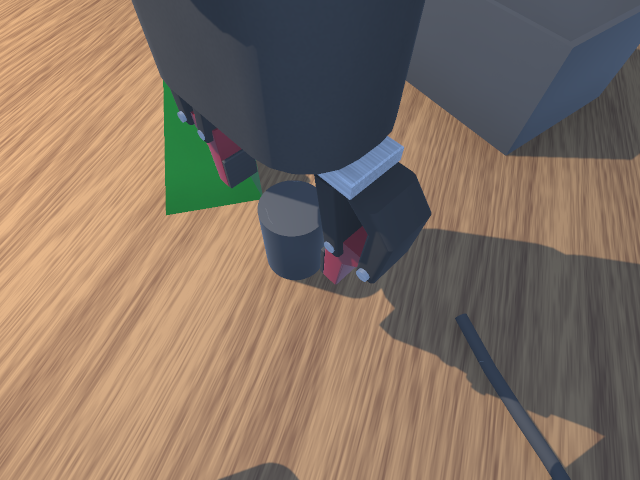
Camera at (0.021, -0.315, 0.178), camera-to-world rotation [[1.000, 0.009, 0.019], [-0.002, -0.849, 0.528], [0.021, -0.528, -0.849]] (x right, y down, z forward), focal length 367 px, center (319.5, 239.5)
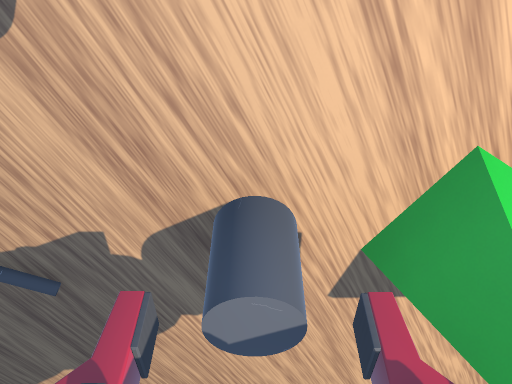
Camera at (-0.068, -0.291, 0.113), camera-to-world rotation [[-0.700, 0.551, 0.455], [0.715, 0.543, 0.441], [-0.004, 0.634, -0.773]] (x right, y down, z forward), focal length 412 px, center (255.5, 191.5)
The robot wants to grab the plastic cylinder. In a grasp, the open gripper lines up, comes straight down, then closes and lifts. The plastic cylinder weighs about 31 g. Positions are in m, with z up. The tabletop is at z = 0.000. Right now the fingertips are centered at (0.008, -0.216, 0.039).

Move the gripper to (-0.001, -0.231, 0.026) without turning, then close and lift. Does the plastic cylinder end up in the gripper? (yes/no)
no

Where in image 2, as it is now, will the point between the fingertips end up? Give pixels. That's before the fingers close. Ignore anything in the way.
(243, 238)

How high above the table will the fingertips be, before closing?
0.026 m

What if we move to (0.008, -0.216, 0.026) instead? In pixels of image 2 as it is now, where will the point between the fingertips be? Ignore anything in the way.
(256, 275)

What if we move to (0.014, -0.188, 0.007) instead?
(295, 276)

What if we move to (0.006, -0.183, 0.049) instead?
(334, 376)

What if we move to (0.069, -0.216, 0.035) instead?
(144, 366)

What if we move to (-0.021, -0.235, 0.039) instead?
(284, 228)

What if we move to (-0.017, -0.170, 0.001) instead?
(383, 250)
